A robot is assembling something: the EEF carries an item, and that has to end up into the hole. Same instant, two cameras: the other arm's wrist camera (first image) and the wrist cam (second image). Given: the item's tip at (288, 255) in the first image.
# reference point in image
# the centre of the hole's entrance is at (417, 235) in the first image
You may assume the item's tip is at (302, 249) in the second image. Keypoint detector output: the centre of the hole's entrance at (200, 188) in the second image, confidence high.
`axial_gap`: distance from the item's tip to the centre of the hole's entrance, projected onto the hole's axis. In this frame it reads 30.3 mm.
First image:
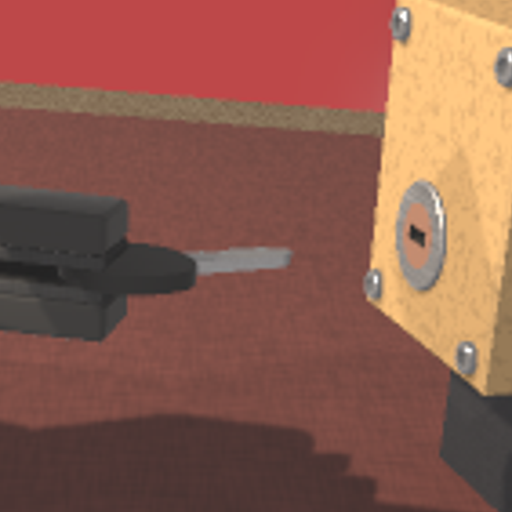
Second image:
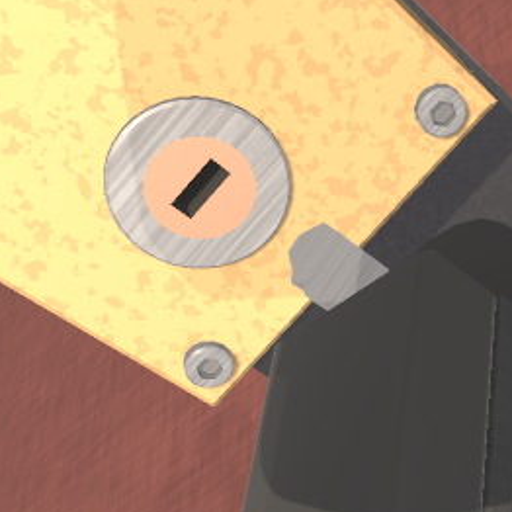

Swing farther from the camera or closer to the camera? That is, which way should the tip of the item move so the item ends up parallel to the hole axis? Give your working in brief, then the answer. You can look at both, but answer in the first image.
If it were straight, the item would be seen about 69° from end-on
It's seen about 57° from end-on
Its rear end leans 69 - 57 = 12° closer to the camera, so its tip points farther from the camera
=> closer
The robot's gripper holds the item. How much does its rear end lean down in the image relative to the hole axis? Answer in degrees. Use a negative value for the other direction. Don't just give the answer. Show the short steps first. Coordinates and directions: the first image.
Tip at (288, 255)
30 mm back along its center line: (141, 267)
If it were straight, that would be at (127, 258)
The difference has a component of 8.4 px down in the image
At about 5.95 px/mm, that's 8.4 / 5.95 = 1.4 mm
Its rear end leans asin(1.4 / 30) = 3° that way, so its tip points up in the image
=> 3
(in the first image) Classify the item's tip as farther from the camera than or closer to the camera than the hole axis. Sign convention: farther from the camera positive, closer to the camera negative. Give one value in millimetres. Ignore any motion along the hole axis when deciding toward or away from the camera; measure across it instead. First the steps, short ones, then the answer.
The first image: tip at (288, 255), hole at (417, 235)
The second image: tip at (302, 249), hole at (200, 188)
Let g be the gap along the axis, d the offset away from the first image's camera, and s the offset downward in the first image
s ≈ 3.2 mm
In the first image it looks 23.6 mm out along the axis: 0.9 g + 0.43 d = 23.6
In the second image it looks 7.6 mm across the axis (right is positive): -0.59 d + 0.81 s = 7.6
Solving: g = 30.3 mm, d = -8.5 mm
=> -8.5
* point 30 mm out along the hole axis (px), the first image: (273, 238)
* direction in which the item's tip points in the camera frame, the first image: [0.81, -0.20, 0.56]
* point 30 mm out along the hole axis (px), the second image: (236, 312)
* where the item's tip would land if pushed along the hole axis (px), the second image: (255, 134)
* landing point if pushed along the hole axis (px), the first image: (436, 252)
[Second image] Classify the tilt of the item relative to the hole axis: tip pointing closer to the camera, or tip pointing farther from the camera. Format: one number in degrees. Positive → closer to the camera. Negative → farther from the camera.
-8
